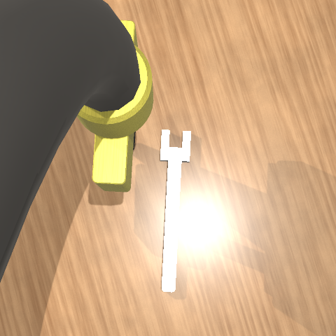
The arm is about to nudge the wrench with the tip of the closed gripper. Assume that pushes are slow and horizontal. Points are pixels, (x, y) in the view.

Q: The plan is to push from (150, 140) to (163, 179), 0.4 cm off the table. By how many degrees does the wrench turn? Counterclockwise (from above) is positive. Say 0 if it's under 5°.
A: 0

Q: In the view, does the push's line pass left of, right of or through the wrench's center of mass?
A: Through it

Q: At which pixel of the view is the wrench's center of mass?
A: (172, 202)

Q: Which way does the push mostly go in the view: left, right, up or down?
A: down
